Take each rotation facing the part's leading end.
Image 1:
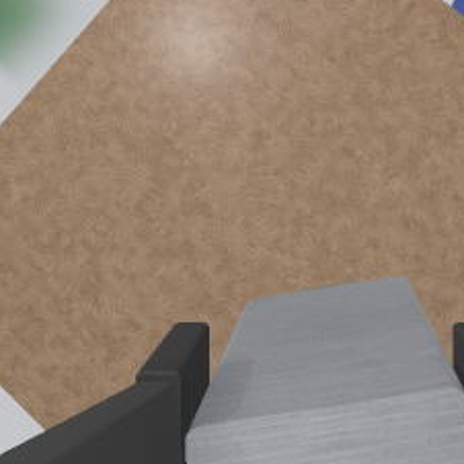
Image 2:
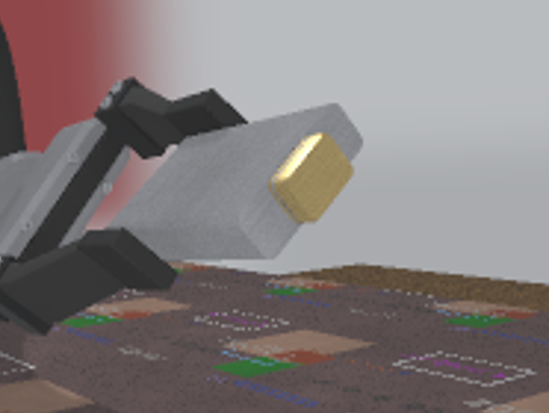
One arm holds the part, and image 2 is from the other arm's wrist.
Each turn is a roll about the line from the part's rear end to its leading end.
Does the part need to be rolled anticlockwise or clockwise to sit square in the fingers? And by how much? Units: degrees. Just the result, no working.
Anticlockwise, 9°
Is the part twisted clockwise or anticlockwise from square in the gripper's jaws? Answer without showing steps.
Clockwise
